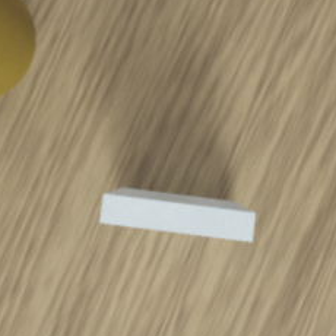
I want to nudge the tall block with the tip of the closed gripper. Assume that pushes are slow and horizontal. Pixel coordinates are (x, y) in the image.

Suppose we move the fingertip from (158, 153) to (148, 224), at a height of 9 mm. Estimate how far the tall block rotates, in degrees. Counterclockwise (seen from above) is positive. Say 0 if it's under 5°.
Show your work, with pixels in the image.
In the image, it goes mostly down.
The center of mass is at (177, 210).
The push's line passes left of the center of mass.
Pushing down, left of the center of mass, turns it counterclockwise.
Answer: 27
